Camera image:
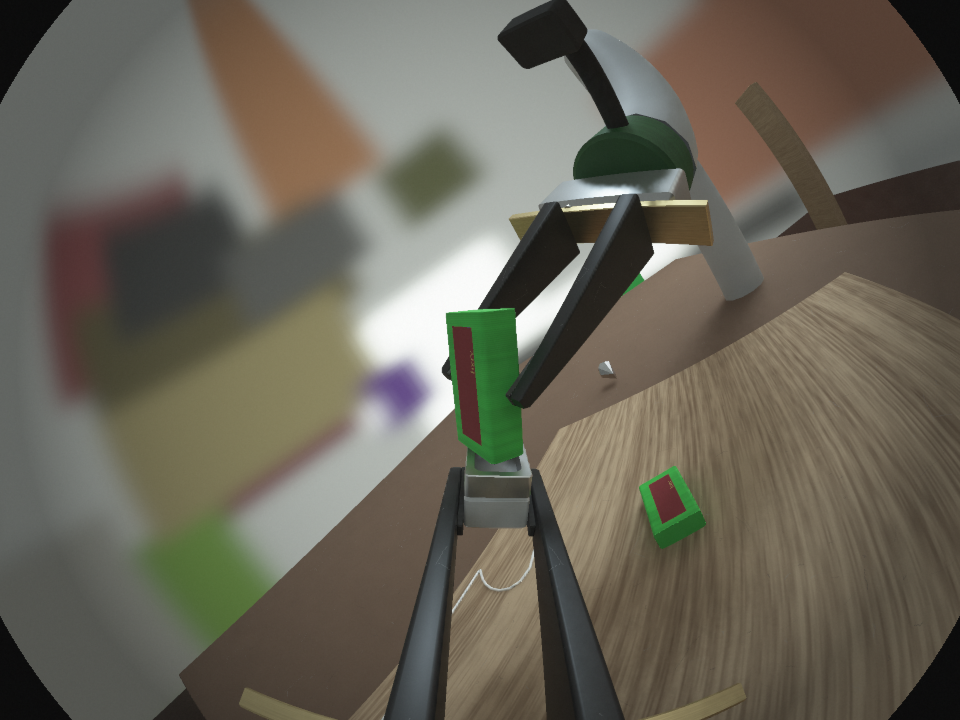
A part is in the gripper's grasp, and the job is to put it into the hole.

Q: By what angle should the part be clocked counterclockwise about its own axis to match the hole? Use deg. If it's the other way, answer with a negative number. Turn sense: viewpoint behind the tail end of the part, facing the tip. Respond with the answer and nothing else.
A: -29.7
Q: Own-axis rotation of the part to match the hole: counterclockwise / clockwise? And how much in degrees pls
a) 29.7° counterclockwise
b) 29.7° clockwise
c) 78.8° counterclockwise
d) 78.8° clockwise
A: b
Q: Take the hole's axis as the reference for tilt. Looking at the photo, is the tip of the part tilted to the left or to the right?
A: To the right.
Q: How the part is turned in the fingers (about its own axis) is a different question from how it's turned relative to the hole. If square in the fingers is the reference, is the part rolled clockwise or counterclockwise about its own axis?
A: Clockwise
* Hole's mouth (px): (496, 452)
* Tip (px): (488, 446)
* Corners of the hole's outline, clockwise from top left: (475, 435), (514, 436), (522, 471), (474, 471)
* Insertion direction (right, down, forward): [-0.03, 0.98, 0.17]
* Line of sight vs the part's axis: 65.1°
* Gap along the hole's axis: 2.0 mm
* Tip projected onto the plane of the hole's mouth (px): (488, 451)
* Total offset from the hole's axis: 3.2 mm
